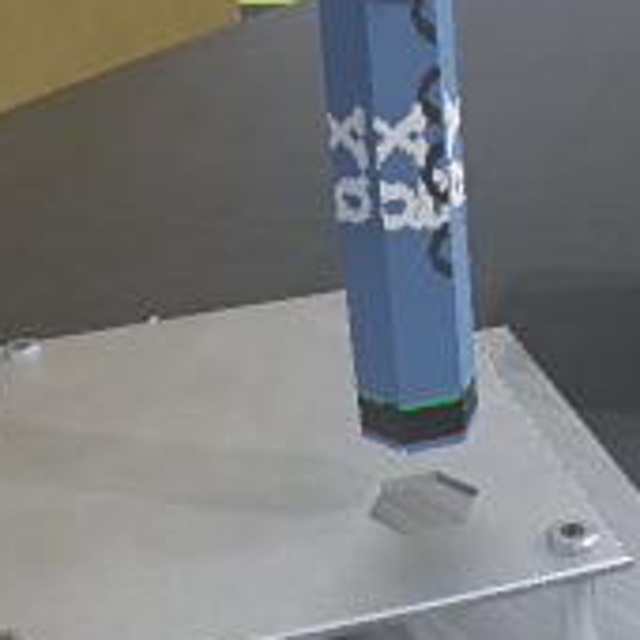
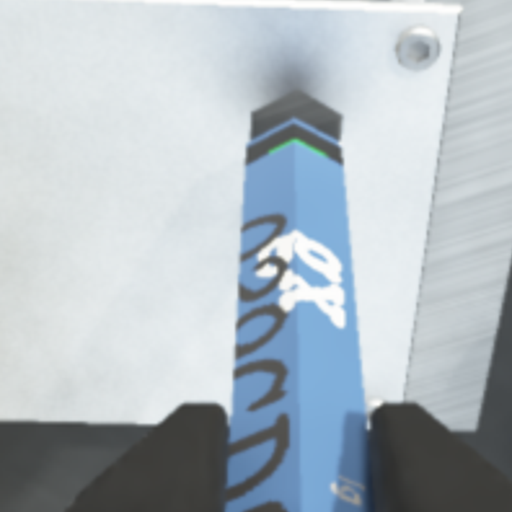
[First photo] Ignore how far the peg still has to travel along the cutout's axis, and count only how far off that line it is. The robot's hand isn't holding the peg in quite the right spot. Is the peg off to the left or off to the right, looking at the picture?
It's off to the right.

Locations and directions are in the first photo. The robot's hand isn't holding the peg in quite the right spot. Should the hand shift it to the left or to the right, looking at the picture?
It should shift it to the left.

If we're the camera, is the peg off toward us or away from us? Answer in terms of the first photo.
away from us

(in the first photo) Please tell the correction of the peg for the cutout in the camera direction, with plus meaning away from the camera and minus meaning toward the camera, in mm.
-0.7 mm
